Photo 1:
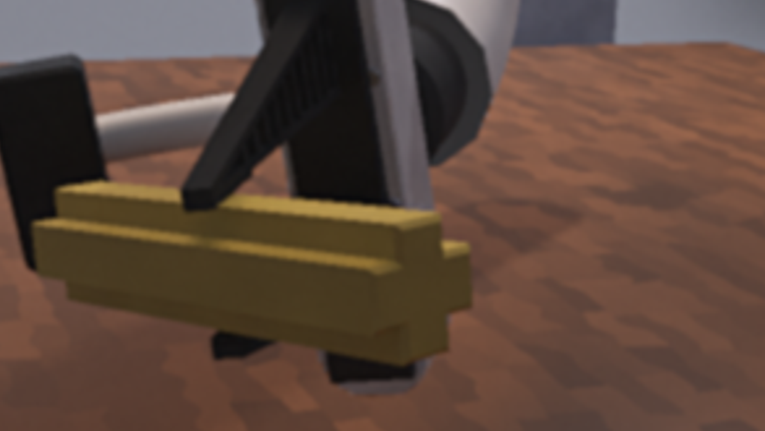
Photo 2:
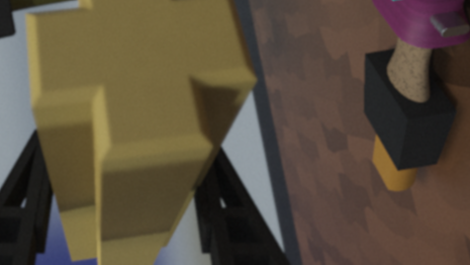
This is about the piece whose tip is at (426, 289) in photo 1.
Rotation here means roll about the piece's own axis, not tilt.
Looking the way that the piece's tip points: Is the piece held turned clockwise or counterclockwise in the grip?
Counterclockwise

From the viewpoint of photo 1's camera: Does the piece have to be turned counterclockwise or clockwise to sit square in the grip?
Counterclockwise
